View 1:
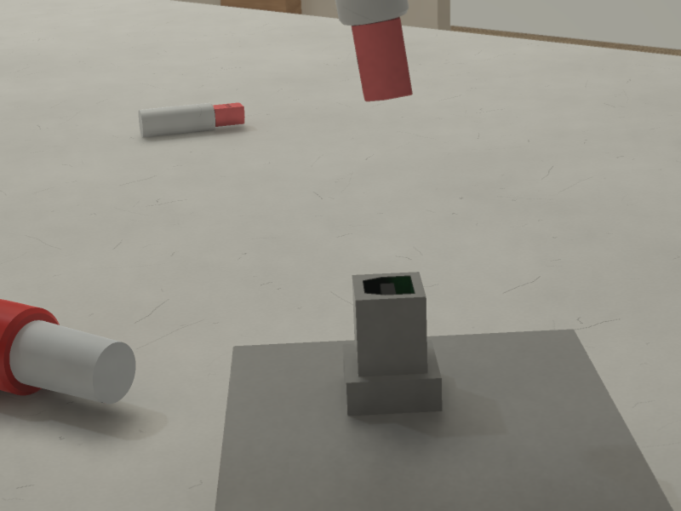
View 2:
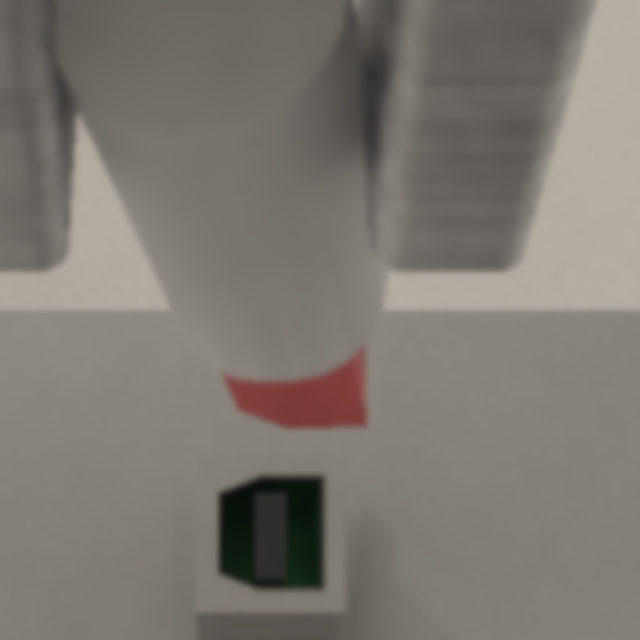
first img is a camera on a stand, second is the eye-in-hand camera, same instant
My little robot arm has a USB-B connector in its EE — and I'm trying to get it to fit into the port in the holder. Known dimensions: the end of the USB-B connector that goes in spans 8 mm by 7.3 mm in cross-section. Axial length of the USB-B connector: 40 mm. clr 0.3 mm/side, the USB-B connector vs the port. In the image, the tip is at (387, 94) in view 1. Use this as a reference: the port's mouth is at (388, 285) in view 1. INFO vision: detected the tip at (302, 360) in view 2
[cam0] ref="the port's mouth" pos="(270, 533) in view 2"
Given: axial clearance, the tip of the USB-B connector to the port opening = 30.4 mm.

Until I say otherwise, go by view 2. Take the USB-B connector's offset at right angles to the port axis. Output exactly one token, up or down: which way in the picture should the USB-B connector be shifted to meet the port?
down
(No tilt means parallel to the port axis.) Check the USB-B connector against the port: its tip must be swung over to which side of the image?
Left
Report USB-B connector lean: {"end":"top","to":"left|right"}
{"end":"top","to":"left"}
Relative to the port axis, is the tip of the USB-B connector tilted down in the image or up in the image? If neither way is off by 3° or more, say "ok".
ok
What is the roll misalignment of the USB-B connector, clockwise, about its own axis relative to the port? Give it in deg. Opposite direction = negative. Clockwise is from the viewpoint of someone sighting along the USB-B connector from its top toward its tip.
0
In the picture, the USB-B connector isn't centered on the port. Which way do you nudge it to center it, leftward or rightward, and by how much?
Leftward, 0.9 mm
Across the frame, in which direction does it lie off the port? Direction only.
right
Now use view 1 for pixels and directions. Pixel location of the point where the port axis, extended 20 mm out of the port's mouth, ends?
(384, 164)
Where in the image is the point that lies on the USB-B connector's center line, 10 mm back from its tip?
(376, 30)
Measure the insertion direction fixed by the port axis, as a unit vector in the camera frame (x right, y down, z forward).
[0.04, 0.95, 0.32]
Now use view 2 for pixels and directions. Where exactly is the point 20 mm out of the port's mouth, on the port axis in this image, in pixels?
(280, 458)
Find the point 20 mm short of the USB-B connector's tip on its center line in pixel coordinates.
(262, 220)
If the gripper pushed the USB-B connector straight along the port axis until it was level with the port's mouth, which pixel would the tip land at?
(283, 496)
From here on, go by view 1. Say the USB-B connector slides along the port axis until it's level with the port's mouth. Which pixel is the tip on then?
(392, 279)
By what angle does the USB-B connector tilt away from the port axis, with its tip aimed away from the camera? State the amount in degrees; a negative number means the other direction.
1
